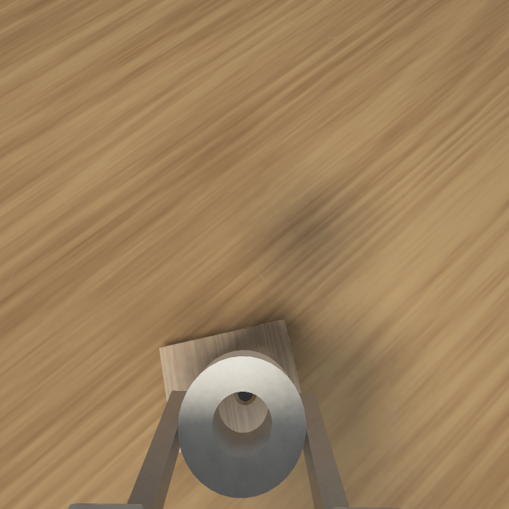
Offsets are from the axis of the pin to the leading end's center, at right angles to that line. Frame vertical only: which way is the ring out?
Toward the bottom
